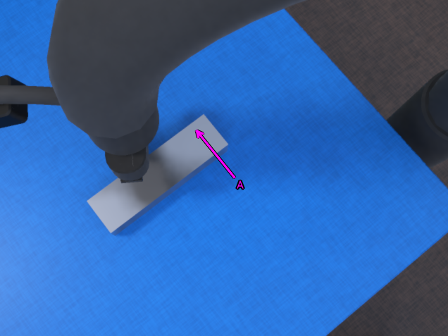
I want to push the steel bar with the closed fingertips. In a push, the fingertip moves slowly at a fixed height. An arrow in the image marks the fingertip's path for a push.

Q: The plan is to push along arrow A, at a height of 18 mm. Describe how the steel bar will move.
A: It slides, and turns counterclockwise by about 25° (seen from above).
